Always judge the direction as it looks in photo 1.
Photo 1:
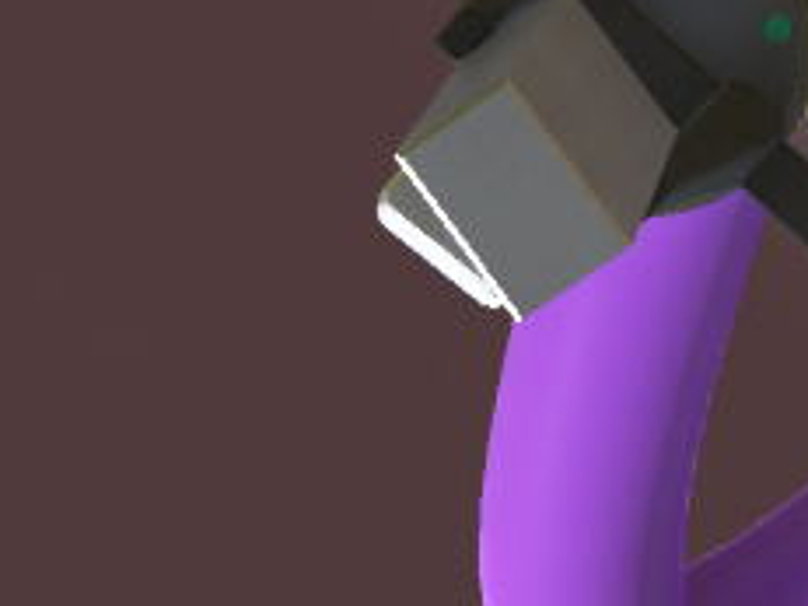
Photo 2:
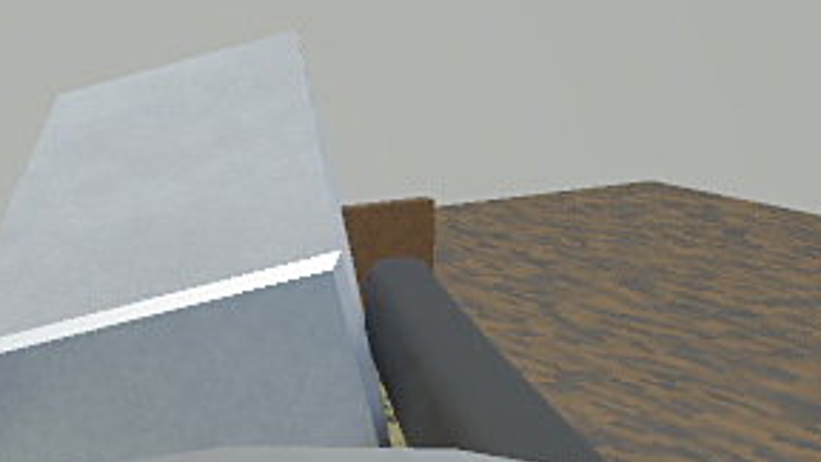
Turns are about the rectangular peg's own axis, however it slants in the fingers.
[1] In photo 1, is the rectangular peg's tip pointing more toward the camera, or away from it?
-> toward
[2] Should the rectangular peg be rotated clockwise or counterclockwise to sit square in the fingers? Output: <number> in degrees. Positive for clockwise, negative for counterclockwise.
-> -12
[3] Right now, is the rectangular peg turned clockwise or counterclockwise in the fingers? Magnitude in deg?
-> clockwise, 12 degrees
